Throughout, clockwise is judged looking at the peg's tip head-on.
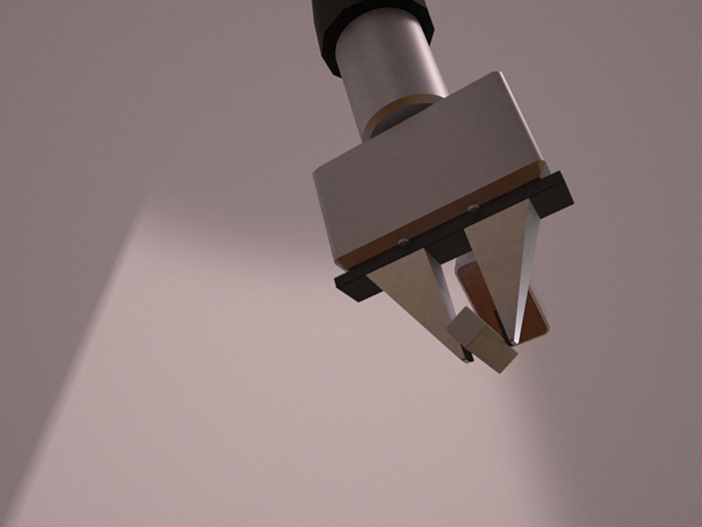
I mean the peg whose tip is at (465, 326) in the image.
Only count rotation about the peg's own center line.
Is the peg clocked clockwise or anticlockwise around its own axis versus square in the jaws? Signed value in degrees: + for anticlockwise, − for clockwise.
27

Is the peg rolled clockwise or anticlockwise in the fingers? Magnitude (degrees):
27 deg anticlockwise
